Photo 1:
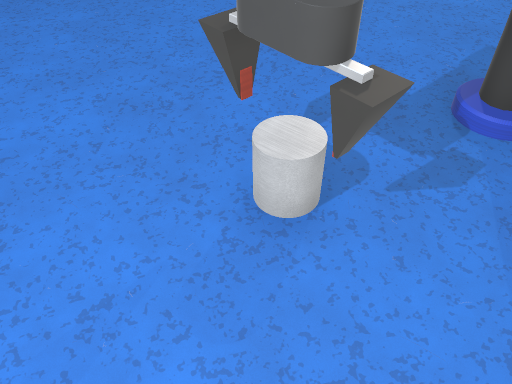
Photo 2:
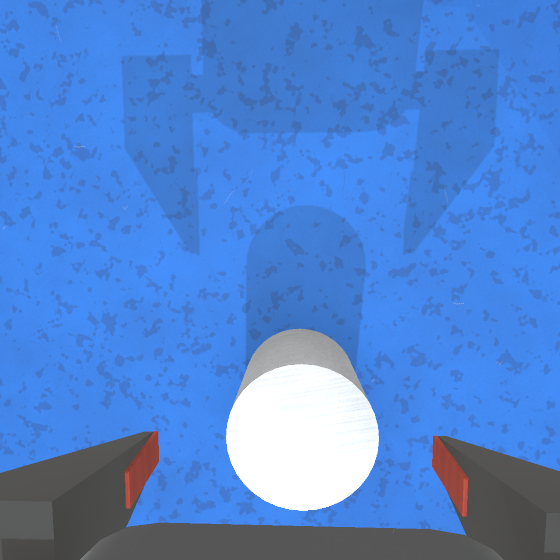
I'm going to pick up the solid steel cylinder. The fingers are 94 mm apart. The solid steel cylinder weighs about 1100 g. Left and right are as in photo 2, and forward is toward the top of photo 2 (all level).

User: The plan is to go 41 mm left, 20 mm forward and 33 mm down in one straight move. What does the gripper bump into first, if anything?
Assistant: The solid steel cylinder
